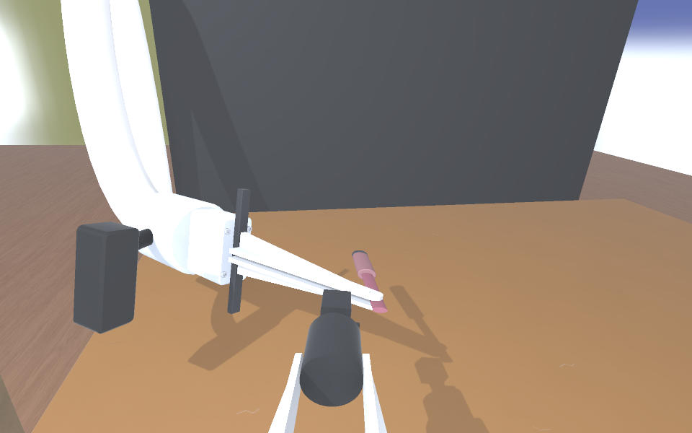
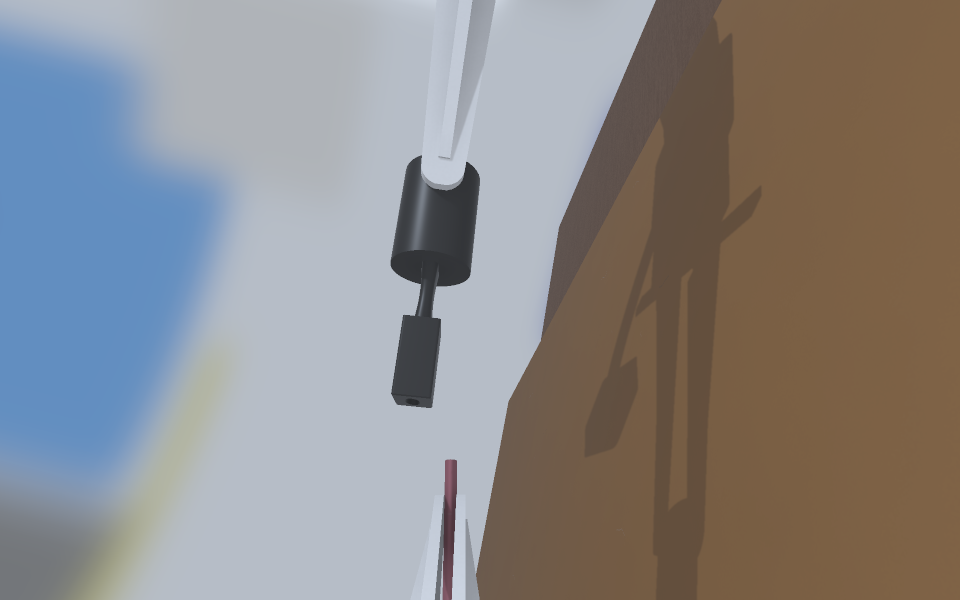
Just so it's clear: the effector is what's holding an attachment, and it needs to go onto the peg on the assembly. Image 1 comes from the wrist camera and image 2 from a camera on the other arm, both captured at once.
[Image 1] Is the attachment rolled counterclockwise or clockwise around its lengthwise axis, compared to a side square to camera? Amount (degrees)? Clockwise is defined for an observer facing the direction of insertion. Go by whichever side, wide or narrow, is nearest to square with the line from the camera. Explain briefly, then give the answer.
Across its leading end, its midline runs from x=322, y=297 to x=350, y=299
Square to the camera, that would run from x=322, y=297 to x=350, y=298
So it's rolled about 1° clockwise
Answer: clockwise, 1 degree
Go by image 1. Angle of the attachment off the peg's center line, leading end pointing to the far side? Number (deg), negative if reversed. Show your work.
Leading end at x=336, y=298
50 mm back along its center line: x=332, y=356
If it were straight, that would be at x=340, y=345
The difference has a component of 8.6 px to the far side
At about 2.39 px/mm, that's 8.6 / 2.39 = 3.6 mm
Its rear end leans asin(3.6 / 50) = 4° that way, so its leading end points to the near side
Answer: -4
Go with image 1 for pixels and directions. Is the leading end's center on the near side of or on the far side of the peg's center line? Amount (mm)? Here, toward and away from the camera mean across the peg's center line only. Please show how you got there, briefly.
Image 1: leading end at x=336, y=298, peg at x=380, y=310
Image 2: leading end at x=412, y=401, peg at x=451, y=461
Let g be the gap along the axis, d the offset away from image 1's camera, and s the offset to the right in image 1
s ≈ -21.4 mm
In image 1 it looks -13.4 mm out along the axis: 0.42 g + 0.9 d + 0.11 s = -13.4
In image 2 it looks 13.6 mm out along the axis: 0.99 g - 0.04 d - 0.11 s = 13.6
Solving: g = 10.7 mm, d = -17.2 mm
Answer: near side, 17.2 mm
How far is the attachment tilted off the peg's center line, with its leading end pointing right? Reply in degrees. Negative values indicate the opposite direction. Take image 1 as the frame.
5
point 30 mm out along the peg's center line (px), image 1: x=389, y=335
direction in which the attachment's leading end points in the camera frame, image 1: [0.00, -0.24, 0.97]
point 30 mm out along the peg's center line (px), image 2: x=452, y=358
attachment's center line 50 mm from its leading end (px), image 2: x=437, y=221
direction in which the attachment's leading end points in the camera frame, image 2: [-0.09, 0.93, -0.36]
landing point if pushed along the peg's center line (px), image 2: x=410, y=448
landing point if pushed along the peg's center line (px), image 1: x=336, y=290
